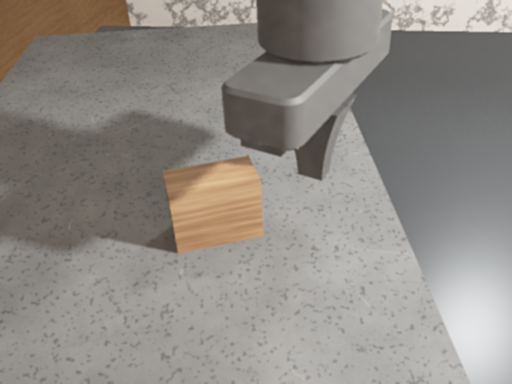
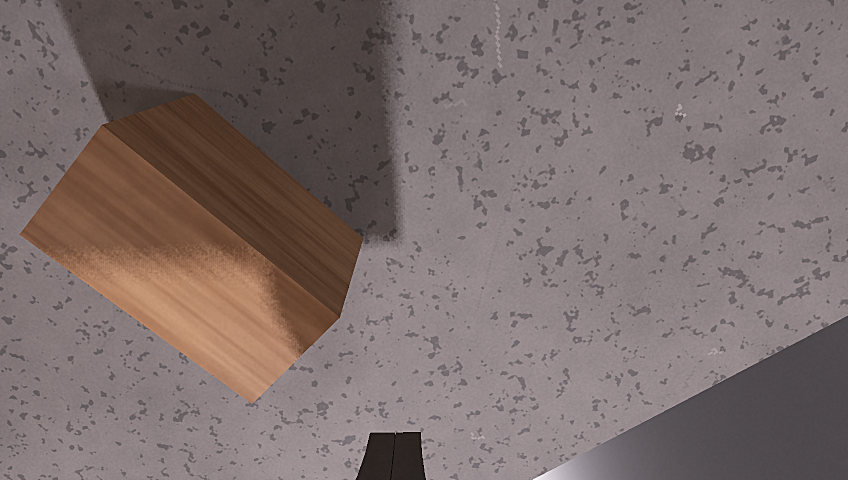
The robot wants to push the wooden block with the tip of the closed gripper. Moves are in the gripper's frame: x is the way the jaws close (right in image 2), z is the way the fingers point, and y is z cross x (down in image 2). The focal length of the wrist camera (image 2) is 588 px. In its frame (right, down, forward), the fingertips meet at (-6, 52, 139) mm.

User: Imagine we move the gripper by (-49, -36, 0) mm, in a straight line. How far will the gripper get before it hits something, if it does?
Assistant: About 27 mm

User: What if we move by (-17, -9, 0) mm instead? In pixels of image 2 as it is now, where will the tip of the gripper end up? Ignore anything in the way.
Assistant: (320, 428)

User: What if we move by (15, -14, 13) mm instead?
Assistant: (456, 375)

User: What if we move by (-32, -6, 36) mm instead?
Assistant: (292, 356)

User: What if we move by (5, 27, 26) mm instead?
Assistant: (422, 471)

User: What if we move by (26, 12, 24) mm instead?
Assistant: (495, 430)
